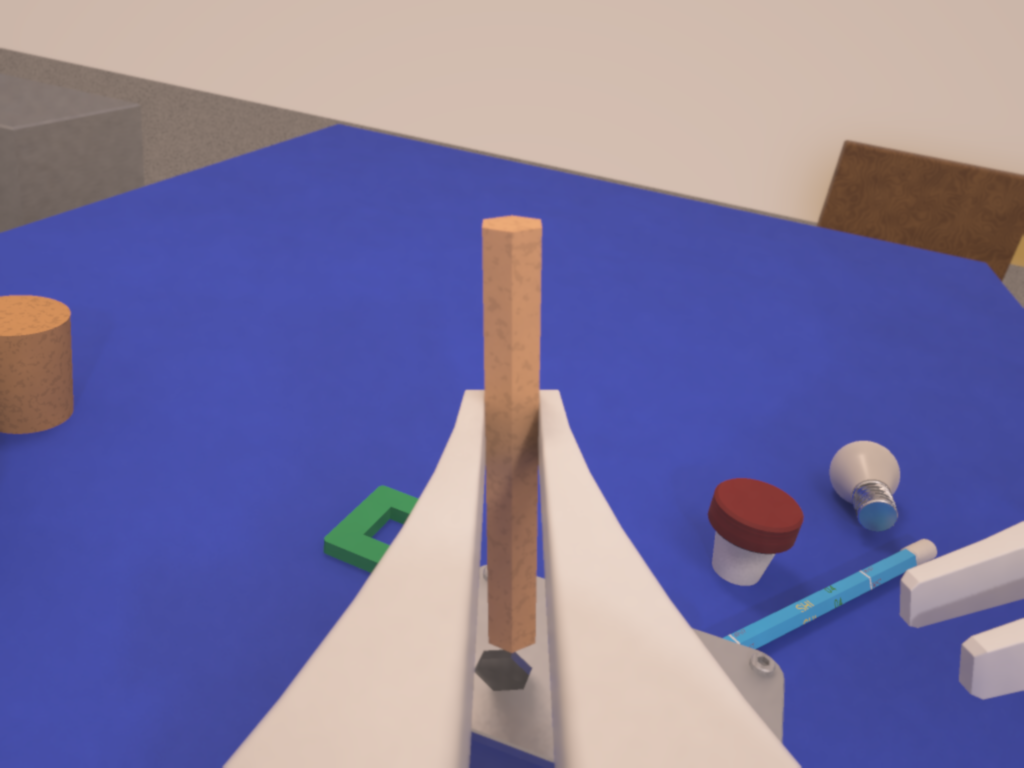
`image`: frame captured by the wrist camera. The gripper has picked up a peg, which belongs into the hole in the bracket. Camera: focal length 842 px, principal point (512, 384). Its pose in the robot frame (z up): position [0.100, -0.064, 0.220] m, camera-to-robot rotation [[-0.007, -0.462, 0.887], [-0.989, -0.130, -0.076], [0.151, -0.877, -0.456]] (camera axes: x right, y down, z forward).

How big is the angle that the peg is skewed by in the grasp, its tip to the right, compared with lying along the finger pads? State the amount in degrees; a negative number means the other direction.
0.0
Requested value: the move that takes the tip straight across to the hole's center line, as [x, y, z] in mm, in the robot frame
[0.1, 0.3, 0.0]
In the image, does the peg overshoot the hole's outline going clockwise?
No.
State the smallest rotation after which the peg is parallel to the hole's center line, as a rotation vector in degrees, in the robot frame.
[9, -3, 0]
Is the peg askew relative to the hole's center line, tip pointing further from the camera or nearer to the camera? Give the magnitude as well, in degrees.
1.6° nearer
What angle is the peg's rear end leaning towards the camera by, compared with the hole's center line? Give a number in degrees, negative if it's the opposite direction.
-1.6
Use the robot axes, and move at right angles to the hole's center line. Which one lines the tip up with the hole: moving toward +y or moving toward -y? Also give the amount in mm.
0 mm
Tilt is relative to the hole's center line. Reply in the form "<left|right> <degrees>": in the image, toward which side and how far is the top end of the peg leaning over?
left 9.0
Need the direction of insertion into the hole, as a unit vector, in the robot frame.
[0.00, 0.00, -1.00]
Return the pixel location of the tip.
(511, 633)
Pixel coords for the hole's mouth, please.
(503, 669)
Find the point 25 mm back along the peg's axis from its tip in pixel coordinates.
(511, 535)
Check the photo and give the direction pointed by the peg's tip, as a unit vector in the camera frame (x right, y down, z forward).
[0.00, 0.91, 0.42]
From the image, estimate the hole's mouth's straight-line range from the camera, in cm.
19.3 cm
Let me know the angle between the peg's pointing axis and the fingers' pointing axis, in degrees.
90.0
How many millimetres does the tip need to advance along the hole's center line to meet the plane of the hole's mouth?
11 mm
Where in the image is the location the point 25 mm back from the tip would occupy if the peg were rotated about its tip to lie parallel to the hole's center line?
(531, 540)
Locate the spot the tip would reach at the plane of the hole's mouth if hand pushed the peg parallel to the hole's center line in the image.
(504, 669)
